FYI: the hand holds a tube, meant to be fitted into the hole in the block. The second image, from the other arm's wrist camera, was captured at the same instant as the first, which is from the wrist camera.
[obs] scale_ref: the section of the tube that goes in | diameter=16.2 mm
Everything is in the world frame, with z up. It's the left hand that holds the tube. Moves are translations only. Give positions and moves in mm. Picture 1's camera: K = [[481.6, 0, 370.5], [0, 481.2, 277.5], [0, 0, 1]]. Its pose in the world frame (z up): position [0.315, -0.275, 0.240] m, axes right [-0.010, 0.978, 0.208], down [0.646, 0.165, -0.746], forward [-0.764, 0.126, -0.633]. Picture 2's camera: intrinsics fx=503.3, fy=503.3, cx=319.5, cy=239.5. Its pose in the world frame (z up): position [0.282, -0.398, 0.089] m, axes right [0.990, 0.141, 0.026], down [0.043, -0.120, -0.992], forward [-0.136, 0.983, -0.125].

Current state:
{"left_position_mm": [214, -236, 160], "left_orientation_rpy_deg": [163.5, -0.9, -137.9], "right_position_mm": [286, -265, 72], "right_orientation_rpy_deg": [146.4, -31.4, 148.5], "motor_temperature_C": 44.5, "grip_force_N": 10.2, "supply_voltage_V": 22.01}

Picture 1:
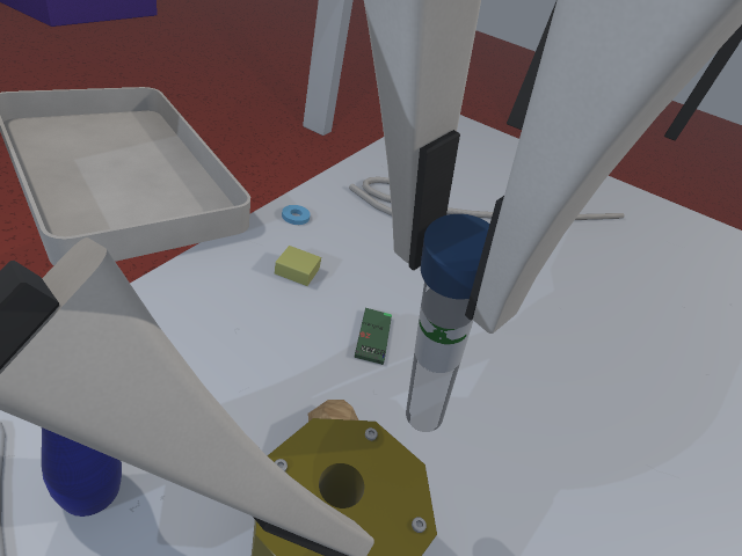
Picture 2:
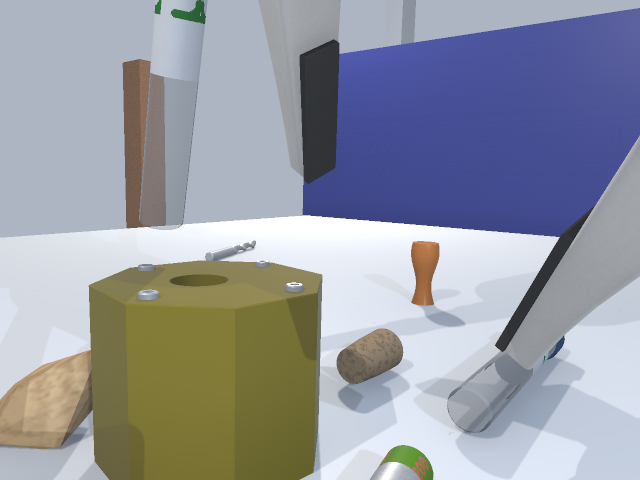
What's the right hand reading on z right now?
72 mm
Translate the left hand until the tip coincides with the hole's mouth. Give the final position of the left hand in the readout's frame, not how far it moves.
[242, -268, 146]
